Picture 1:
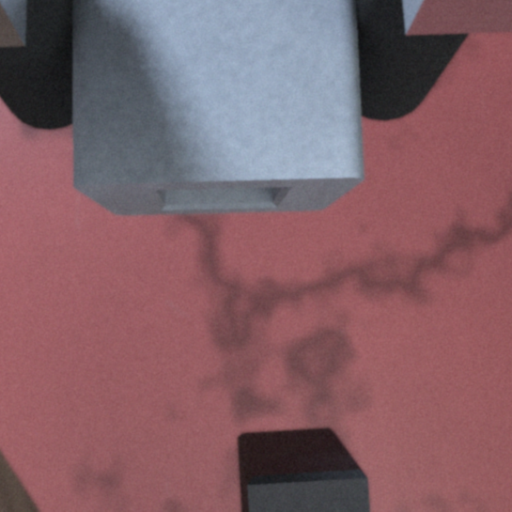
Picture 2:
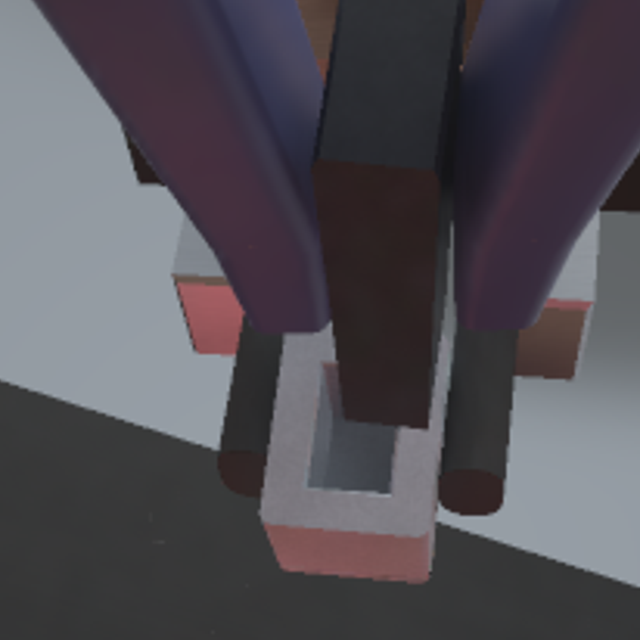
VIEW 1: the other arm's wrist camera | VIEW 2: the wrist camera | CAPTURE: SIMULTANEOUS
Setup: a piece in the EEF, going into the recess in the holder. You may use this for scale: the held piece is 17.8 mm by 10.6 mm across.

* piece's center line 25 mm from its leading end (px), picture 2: [393, 269]
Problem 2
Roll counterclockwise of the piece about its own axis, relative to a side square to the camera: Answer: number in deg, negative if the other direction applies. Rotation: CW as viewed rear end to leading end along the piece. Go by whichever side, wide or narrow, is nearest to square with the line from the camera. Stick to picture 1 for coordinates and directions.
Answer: -6
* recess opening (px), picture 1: [218, 200]
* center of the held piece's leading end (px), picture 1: [295, 449]
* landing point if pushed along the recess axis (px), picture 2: [401, 436]
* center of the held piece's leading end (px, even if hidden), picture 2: [395, 360]
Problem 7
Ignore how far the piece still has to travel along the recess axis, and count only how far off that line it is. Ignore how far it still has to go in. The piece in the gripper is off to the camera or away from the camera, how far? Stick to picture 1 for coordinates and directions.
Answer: Away from the camera, 1 mm.
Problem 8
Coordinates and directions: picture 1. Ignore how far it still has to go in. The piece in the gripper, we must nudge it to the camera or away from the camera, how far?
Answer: To the camera, 1 mm.
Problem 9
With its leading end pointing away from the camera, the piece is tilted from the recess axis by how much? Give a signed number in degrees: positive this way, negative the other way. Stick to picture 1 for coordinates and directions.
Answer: -3
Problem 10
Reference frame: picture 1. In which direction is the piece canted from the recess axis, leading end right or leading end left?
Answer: left
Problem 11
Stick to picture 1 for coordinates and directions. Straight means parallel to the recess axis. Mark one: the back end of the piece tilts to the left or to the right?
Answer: right
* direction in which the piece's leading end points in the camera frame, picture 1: [-0.06, -1.00, 0.07]
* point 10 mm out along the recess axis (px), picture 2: [350, 398]
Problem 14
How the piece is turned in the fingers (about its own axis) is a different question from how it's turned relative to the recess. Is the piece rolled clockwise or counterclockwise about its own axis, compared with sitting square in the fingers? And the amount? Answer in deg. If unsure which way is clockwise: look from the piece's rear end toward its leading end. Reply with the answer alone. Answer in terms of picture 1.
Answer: 8 deg clockwise
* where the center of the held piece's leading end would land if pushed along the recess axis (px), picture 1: [286, 199]
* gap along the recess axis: 25 mm
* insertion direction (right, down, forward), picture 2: [0.09, 0.27, 0.96]
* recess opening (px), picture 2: [355, 427]
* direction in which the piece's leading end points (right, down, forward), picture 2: [0.07, 0.21, 0.97]
